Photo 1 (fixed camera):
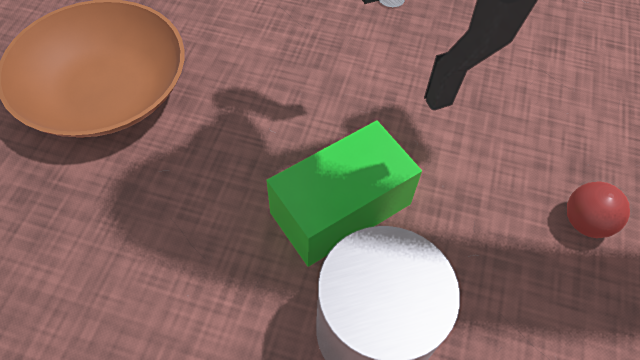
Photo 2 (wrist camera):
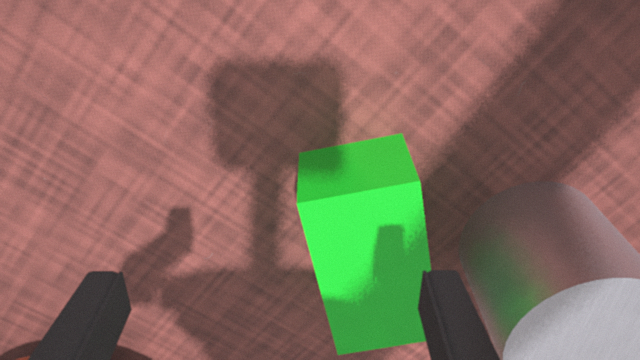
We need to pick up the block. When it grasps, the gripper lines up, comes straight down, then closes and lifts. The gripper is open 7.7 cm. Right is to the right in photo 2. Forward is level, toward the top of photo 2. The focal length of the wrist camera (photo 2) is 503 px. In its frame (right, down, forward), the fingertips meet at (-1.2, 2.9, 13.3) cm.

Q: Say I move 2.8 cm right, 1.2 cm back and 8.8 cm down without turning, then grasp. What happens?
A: It's held firmly, and lifts cleanly.

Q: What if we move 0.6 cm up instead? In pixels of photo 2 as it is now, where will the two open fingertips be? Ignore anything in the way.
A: (119, 307) and (424, 305)

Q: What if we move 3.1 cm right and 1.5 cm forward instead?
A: (243, 244) and (550, 243)
